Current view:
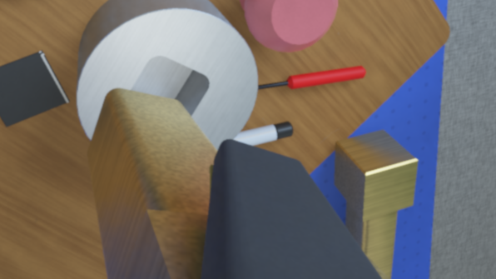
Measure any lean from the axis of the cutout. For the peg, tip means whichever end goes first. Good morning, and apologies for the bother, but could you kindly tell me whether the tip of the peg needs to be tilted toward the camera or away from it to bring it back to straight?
Toward
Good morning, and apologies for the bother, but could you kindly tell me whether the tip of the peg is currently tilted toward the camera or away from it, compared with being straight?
Away
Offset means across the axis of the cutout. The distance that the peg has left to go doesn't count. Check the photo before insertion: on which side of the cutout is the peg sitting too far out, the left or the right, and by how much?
The left, 14 mm
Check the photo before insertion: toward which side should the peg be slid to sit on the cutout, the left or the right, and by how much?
The right, 14 mm
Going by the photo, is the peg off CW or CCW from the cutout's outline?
It's off 10° CCW.
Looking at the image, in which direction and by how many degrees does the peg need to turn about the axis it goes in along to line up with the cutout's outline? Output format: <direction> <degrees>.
clockwise 10
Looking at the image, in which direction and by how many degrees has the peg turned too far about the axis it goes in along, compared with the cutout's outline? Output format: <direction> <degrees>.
counterclockwise 10
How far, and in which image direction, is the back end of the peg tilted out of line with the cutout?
6° to the right
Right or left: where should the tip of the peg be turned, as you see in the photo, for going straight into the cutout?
right
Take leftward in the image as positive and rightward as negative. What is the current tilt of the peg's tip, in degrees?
6°
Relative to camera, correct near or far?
Far
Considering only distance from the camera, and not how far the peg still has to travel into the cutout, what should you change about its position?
Move it farther from the camera
